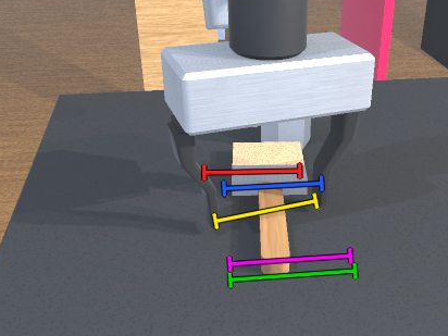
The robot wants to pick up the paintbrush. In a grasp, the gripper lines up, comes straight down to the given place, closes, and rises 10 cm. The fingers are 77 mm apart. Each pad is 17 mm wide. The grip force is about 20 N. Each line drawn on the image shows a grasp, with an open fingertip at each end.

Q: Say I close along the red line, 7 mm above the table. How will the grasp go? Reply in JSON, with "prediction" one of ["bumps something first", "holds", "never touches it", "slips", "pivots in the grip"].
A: {"prediction": "bumps something first"}
